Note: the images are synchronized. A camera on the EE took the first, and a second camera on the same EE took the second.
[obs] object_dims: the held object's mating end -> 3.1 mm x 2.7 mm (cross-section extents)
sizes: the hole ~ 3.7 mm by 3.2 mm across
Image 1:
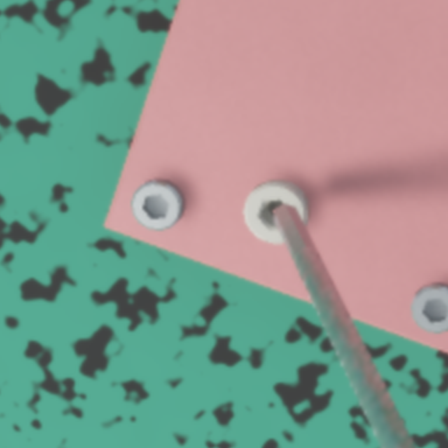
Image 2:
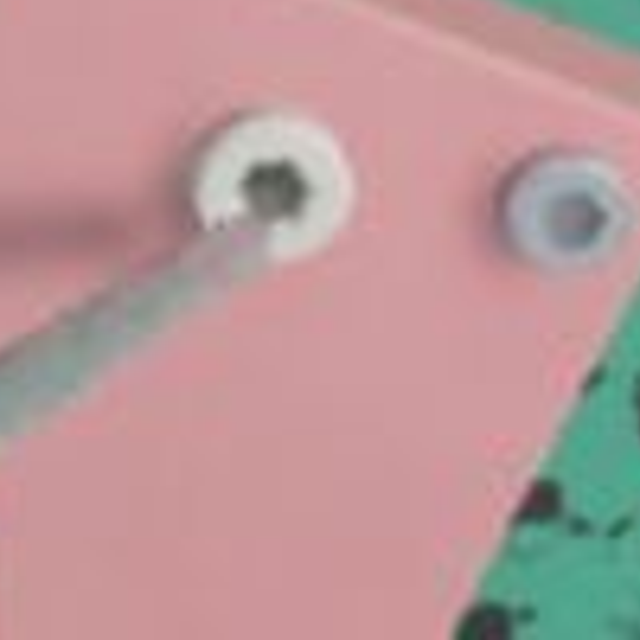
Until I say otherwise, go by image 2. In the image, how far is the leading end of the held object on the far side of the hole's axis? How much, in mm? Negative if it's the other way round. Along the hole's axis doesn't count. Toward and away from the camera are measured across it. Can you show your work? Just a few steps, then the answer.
Image 2: tip at [245, 241], hole at [271, 196]
Image 1: tip at [284, 213], hole at [275, 214]
Let g be the gap along the axis, d the offset away from image 2's camera, and s the offset to the right in image 2
s ≈ -1.9 mm
In image 2 it looks 1.6 mm out along the axis: 0.52 g + 0.86 d + 0.01 s = 1.6
In image 1 it looks -0.8 mm out along the axis: 0.31 g - 0.47 d + 0.83 s = -0.8
Solving: g = 2.8 mm, d = 0.2 mm
Answer: +0.2
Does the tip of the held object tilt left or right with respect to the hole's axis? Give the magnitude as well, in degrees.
Right, 15°
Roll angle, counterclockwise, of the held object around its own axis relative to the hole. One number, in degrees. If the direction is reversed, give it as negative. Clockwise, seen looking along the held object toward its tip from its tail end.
+22
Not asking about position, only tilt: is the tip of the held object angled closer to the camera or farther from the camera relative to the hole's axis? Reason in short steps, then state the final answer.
Tip at [245, 241]
30 mm back along its center line: [77, 349]
If it were straight, that would be at [375, 630]
The difference has a component of 291.0 px closer to the camera
At about 21.91 px/mm, that's 291.0 / 21.91 = 13.3 mm
Its tail end leans asin(13.3 / 30) = 26° that way, so its tip points farther from the camera
Answer: Farther
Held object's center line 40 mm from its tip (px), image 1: [384, 418]
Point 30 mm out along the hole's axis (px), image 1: [217, 284]
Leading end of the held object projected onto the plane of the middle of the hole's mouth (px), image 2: [235, 210]
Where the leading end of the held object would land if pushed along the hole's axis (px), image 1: [289, 207]
